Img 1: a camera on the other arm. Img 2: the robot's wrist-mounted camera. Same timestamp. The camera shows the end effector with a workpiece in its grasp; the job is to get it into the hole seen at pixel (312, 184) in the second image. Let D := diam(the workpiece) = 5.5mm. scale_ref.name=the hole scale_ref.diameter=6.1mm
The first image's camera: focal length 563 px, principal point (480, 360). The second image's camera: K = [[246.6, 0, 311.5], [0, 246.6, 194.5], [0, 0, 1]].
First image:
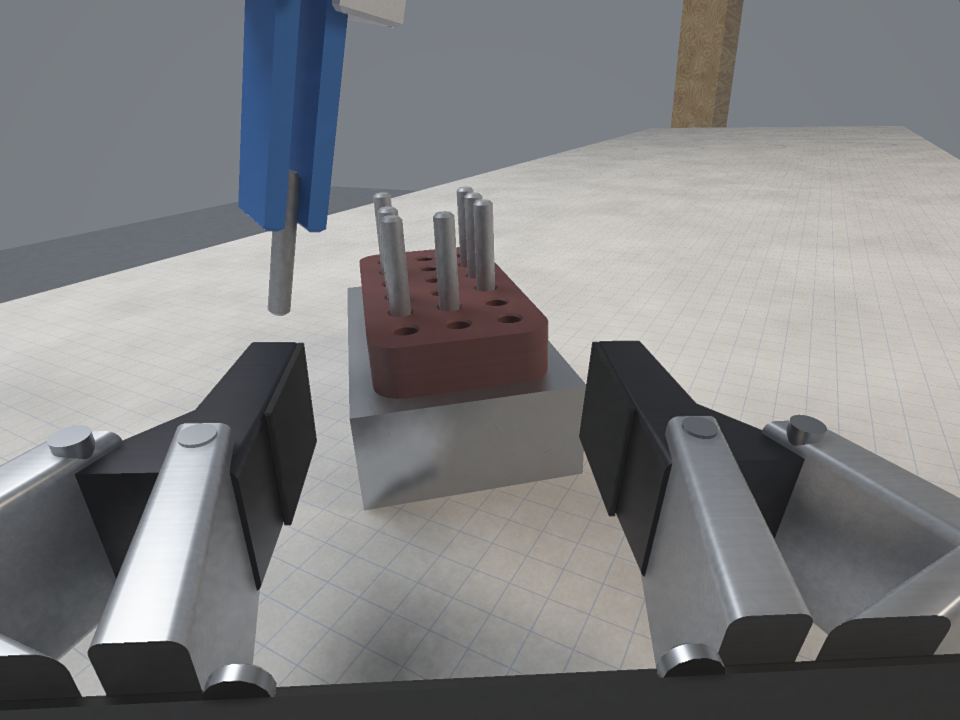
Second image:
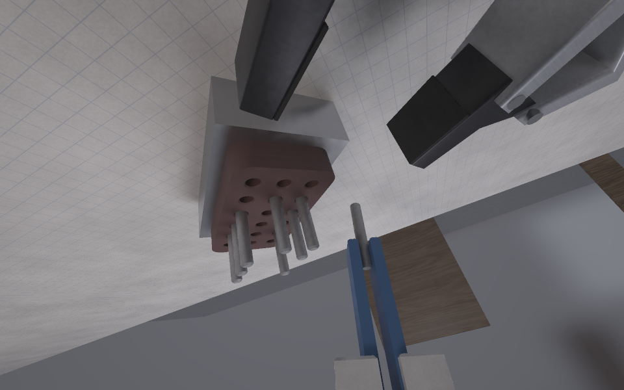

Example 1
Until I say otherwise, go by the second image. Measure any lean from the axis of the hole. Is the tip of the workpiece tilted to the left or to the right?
The tip is tilted to the right.
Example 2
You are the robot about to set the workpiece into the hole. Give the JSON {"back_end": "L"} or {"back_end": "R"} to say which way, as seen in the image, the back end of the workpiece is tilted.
{"back_end": "L"}
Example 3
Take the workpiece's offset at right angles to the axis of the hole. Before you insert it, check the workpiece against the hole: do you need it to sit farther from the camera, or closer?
Closer
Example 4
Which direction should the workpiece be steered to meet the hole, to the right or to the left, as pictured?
It should be steered to the left.
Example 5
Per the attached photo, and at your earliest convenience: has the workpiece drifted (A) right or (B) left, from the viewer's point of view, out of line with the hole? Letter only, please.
A
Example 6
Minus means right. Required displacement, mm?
16.8 mm
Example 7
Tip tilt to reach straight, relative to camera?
12° toward the camera.
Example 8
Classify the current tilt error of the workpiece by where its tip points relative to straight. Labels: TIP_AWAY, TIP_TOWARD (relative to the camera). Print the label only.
TIP_AWAY
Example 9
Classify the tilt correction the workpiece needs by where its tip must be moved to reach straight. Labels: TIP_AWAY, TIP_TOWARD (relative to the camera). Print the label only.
TIP_TOWARD
